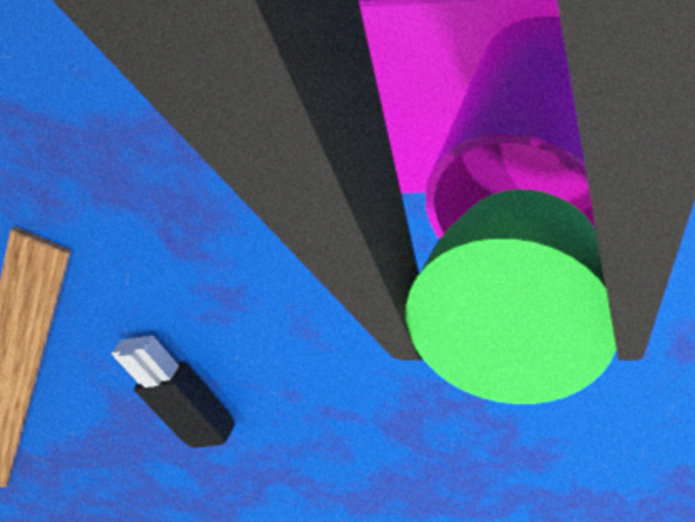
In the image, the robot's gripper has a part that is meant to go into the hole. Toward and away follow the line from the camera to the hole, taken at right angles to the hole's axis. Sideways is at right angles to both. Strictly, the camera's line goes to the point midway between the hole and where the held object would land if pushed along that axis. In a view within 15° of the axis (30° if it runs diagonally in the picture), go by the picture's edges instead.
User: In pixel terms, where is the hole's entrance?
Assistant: (520, 217)
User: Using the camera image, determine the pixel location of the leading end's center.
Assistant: (529, 252)
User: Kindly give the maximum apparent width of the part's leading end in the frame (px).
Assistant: 147 px
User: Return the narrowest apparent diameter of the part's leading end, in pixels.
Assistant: 119 px
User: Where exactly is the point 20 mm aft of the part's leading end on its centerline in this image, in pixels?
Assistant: (516, 319)
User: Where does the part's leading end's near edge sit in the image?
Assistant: (546, 192)
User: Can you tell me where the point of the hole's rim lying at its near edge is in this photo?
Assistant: (539, 148)
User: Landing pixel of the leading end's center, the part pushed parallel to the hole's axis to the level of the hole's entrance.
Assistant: (541, 209)
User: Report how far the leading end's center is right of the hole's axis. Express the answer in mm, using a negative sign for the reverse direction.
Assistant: 3.3
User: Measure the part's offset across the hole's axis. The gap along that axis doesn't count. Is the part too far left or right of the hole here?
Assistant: right
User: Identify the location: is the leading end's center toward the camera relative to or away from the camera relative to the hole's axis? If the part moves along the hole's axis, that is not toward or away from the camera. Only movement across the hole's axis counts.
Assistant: Toward
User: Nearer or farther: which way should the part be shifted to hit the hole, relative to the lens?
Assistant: Farther
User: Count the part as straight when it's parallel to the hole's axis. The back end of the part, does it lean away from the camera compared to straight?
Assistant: No
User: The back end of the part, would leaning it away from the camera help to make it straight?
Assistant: Yes
